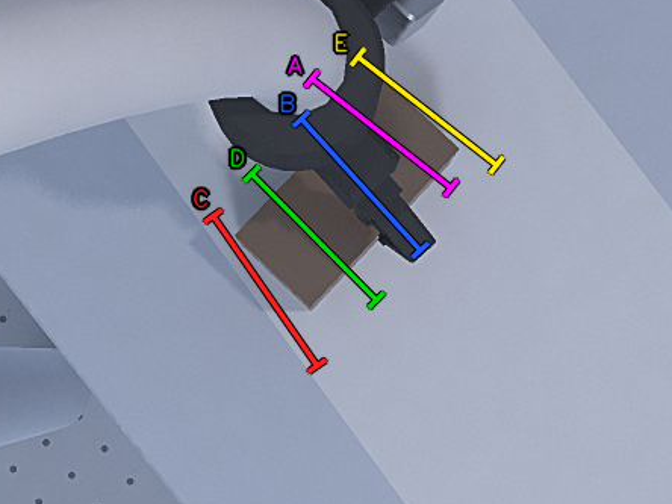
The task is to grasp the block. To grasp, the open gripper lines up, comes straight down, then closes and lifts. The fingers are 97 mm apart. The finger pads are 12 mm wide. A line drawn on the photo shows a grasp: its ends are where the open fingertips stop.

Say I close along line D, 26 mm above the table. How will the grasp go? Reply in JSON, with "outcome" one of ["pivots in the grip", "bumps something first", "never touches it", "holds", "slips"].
{"outcome": "holds"}
